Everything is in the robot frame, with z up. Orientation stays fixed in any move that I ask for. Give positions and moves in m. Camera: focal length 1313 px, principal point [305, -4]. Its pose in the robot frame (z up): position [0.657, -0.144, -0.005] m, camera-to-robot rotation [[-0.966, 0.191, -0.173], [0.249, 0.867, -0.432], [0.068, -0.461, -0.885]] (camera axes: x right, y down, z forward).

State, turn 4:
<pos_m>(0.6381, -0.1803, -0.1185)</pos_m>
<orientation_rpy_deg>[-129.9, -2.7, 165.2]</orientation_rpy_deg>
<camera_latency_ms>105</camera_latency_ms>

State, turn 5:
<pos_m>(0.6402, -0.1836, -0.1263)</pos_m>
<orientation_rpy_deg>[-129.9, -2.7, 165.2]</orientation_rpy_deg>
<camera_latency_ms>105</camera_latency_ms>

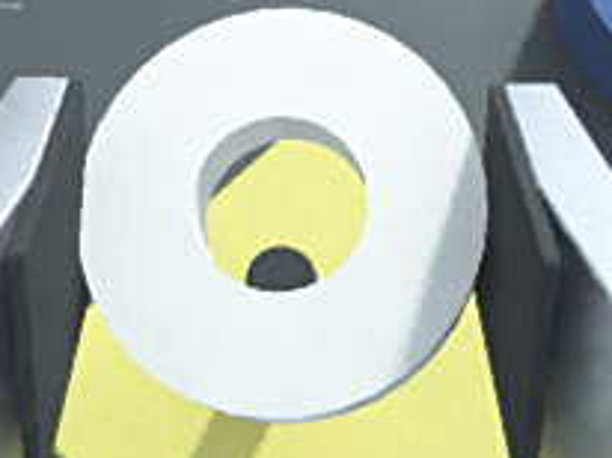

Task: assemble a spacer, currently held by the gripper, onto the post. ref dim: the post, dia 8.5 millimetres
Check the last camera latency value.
105 ms
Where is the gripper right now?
(0.6402, -0.1836, -0.1263)
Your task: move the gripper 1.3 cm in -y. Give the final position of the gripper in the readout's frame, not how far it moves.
(0.6402, -0.1966, -0.1263)
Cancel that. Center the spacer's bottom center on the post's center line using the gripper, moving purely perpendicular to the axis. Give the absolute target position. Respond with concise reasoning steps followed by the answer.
Now at (0.6402, -0.1836, -0.1263)
Move by (-0.0008, -0.0007, 0.0000)
x: 0.6402 - 0.0008 = 0.6394
y: -0.1836 - 0.0007 = -0.1843
z: -0.1263 + 0.0000 = -0.1263
Answer: (0.6394, -0.1843, -0.1263)
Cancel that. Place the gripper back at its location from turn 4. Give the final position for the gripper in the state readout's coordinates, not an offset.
(0.6381, -0.1803, -0.1185)
